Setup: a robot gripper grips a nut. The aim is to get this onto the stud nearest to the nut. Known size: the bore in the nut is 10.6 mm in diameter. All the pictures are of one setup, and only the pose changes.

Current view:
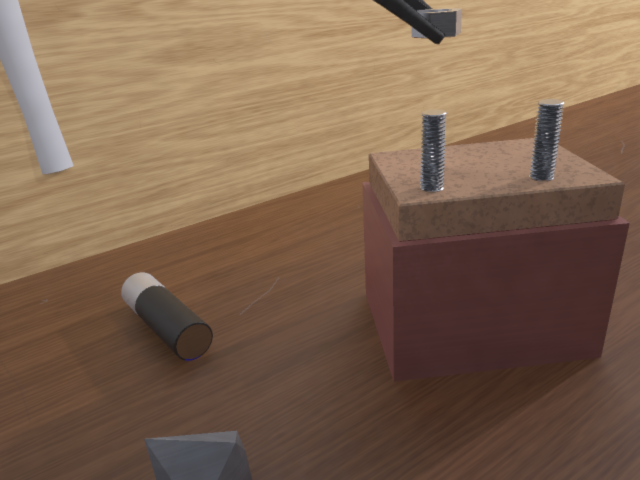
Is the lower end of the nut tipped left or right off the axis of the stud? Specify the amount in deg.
0.0 deg

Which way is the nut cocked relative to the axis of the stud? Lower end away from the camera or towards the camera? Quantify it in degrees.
0.0 deg

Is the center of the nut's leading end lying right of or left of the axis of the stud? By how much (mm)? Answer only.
0 mm
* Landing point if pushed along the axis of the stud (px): (434, 112)
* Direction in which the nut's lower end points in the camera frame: [0.07, 0.89, 0.45]

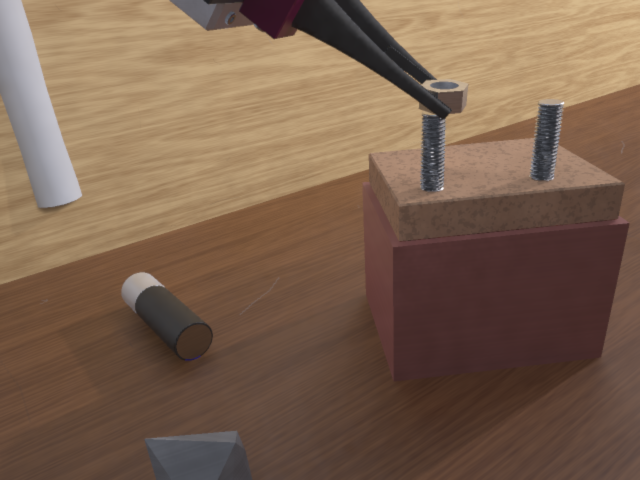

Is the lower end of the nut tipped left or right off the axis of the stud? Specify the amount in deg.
2.3 deg left

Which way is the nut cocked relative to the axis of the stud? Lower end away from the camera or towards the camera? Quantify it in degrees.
4.5 deg away

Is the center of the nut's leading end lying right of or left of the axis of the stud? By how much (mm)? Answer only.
3 mm right
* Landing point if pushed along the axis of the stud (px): (442, 114)
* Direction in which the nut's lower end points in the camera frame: [0.04, 0.85, 0.52]

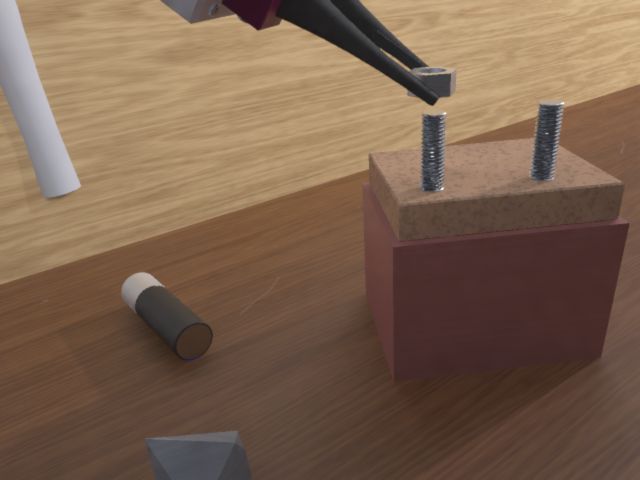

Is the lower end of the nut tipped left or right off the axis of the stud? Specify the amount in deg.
0.0 deg

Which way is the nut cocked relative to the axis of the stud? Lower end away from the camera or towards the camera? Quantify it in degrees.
0.0 deg

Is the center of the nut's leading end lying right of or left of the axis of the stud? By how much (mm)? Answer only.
1 mm left
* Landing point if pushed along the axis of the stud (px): (430, 115)
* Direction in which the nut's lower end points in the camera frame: [0.07, 0.89, 0.45]

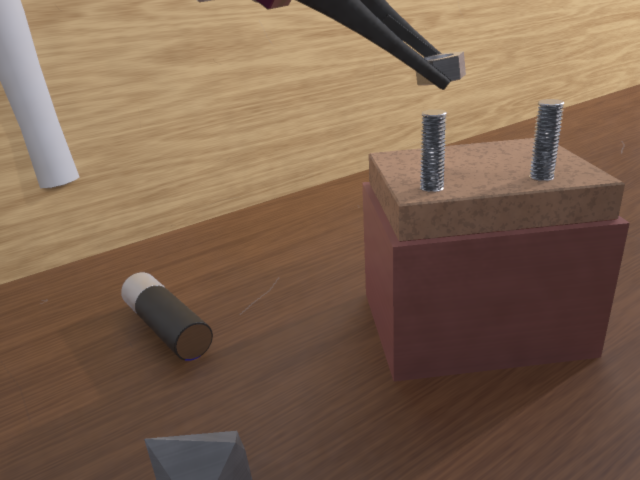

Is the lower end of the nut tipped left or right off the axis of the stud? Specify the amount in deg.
8.1 deg right

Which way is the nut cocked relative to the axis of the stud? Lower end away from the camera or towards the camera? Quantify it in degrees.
2.3 deg towards

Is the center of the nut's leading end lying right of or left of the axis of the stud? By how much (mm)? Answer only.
2 mm right
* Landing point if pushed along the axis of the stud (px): (440, 114)
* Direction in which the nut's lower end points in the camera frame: [0.20, 0.90, 0.38]
